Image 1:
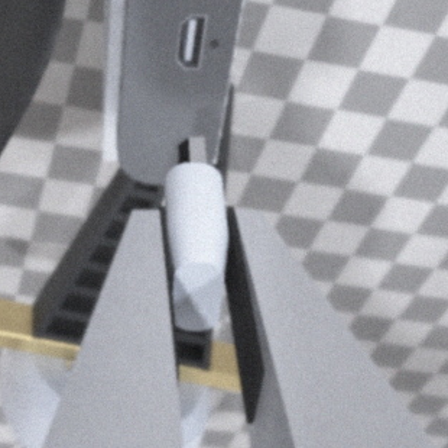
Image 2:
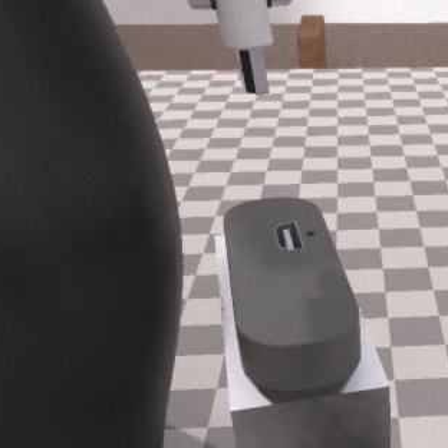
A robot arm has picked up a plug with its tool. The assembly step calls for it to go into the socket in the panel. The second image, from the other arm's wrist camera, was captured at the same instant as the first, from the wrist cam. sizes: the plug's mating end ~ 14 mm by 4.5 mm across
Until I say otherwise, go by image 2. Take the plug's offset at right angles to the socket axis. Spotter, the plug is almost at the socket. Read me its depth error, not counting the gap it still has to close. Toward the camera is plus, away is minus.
+0.7 mm
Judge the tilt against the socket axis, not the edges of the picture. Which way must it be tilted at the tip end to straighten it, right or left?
left
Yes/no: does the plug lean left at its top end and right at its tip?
yes
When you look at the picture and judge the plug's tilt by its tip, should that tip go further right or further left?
The tip should go further left.
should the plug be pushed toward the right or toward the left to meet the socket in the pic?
toward the right
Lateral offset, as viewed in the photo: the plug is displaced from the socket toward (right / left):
Left
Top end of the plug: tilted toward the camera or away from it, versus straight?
Away
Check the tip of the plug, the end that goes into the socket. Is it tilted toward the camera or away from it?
Toward the camera
